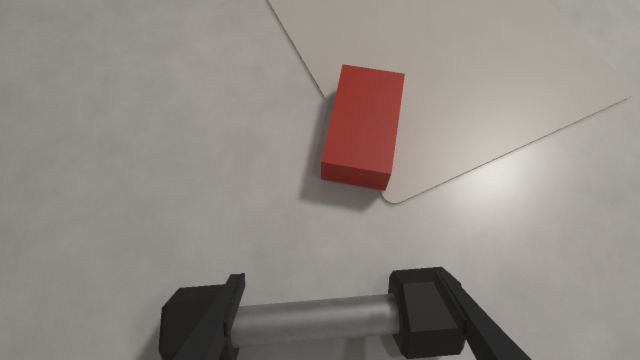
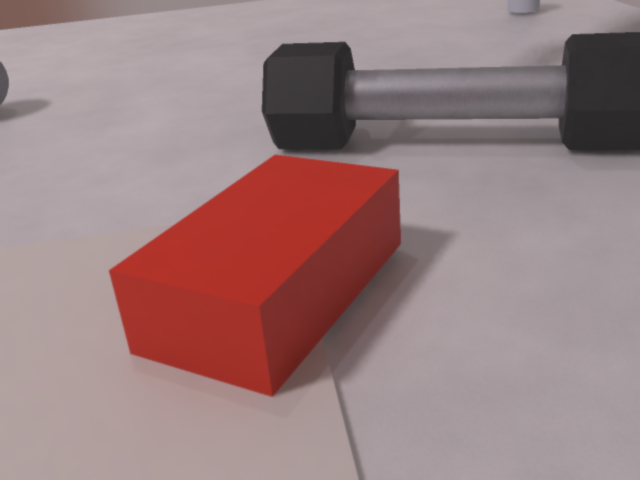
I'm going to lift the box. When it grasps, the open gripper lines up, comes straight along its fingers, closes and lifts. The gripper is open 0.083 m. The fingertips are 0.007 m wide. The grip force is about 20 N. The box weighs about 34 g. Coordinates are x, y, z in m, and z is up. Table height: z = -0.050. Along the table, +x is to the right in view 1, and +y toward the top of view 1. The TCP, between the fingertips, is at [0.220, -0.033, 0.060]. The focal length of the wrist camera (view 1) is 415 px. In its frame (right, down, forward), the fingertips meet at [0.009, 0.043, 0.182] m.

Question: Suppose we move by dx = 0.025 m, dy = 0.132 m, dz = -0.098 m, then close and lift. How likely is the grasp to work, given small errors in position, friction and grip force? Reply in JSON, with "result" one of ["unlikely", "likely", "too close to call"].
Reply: {"result": "likely"}

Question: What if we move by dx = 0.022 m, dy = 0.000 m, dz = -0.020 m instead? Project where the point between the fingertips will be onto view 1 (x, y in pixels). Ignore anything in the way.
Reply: [383, 287]

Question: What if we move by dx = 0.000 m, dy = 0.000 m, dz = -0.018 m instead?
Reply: [338, 286]
